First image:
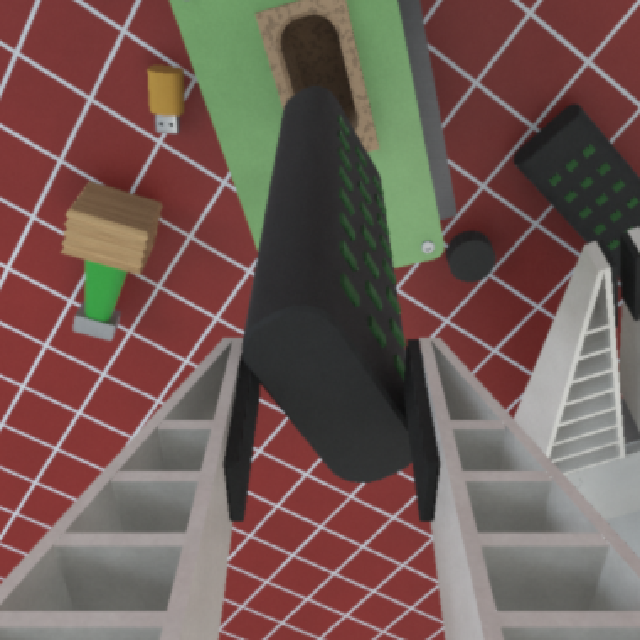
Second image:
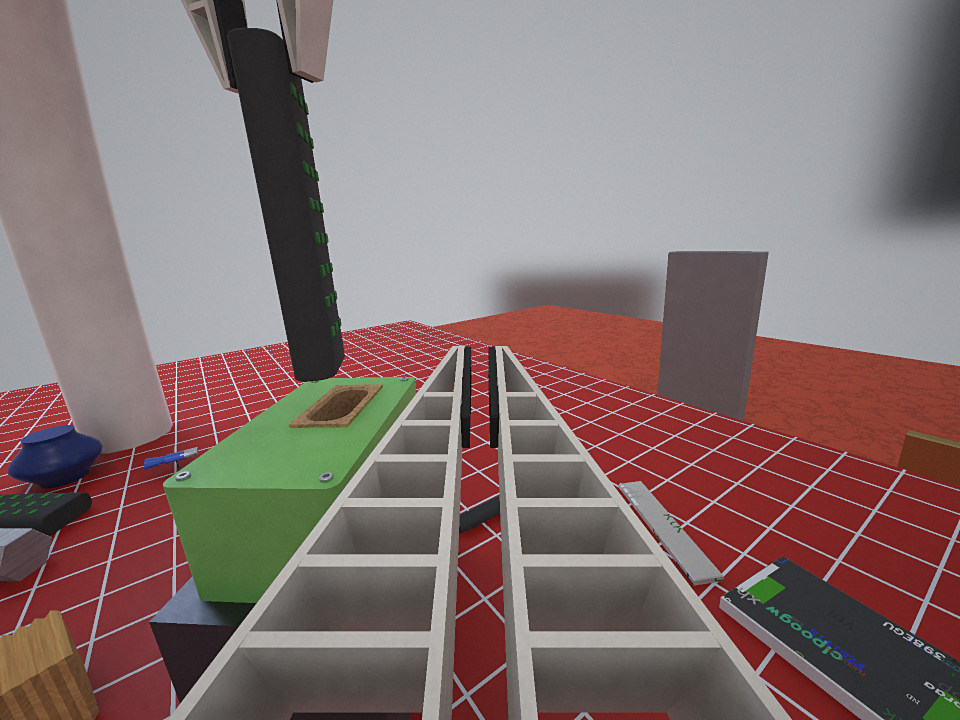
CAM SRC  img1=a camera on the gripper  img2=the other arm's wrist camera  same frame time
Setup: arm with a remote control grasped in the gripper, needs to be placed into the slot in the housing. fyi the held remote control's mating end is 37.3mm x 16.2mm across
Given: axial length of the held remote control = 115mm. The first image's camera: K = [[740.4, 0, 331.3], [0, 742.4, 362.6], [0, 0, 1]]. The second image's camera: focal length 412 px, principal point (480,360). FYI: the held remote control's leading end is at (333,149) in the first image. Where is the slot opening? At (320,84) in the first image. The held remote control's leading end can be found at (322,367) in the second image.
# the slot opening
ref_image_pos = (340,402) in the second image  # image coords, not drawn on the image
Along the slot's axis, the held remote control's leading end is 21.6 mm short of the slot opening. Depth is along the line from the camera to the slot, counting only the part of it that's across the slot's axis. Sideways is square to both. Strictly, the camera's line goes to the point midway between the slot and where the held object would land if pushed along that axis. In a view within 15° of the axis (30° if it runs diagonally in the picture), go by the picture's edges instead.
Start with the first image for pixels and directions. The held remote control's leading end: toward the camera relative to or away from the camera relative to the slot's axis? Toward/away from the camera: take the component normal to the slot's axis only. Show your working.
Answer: The first image: leading end at (333,149), slot at (320,84)
The second image: leading end at (322,367), slot at (340,402)
Let g be the gap along the axis, d the offset away from the first image's camera, and s the offset to the right in the first image
s ≈ 4.1 mm
In the first image it looks 17.1 mm out along the axis: 0.26 g + 0.97 d - 0.03 s = 17.1
In the second image it looks 16.2 mm out along the axis: 0.94 g - 0.26 d - 0.24 s = 16.2
Solving: g = 21.6 mm, d = 12.0 mm
So: away
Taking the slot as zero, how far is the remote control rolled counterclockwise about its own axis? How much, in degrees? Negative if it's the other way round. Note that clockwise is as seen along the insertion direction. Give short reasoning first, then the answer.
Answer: Across its leading end, its midline runs from (310,162) to (355,136)
Matched to the slot, that would run from (308,156) to (358,143)
So it's rolled about 16° counterclockwise
So: +16
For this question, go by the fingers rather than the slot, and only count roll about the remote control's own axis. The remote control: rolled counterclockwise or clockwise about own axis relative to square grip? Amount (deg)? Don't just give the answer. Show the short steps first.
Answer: Across its leading end, its midline runs from (310,162) to (355,136)
Square in the fingers, that would run from (307,149) to (359,149)
So it's rolled about 30° counterclockwise
So: counterclockwise, 30 degrees
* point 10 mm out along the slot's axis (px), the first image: (319,94)
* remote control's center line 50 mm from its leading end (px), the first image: (333,225)
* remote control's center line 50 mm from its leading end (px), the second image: (301,247)
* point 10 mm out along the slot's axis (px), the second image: (337,382)
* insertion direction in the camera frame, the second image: [0.05, 0.95, 0.29]
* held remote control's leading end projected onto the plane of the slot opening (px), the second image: (330,413)
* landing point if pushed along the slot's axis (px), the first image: (333,125)
